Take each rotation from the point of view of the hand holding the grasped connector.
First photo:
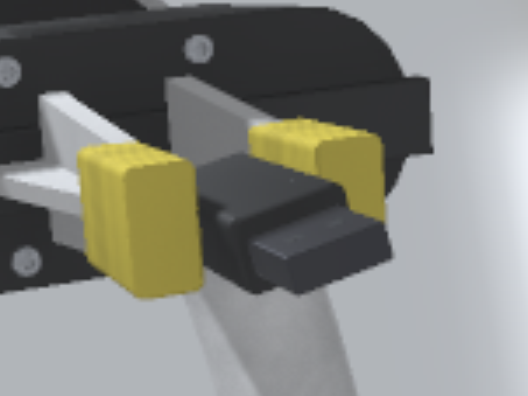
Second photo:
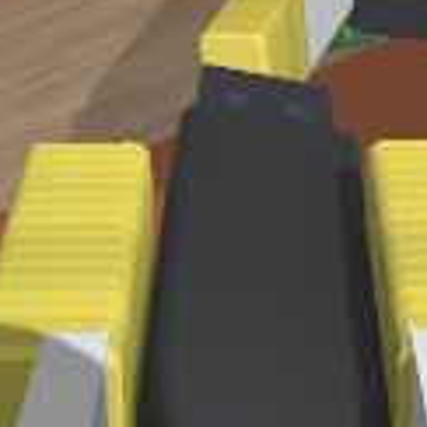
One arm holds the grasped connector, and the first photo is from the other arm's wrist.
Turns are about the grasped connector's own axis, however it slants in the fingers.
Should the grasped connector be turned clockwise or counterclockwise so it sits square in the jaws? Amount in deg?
Counterclockwise, 12 degrees
